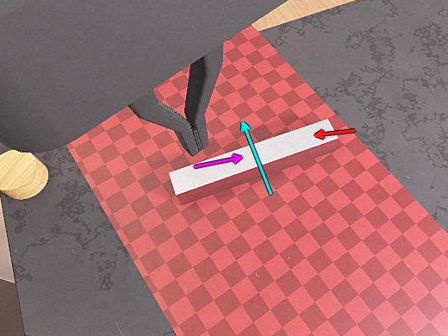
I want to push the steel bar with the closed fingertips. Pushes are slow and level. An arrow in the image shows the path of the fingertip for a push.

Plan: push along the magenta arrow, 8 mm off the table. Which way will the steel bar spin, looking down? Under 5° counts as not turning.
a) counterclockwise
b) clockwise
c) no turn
c
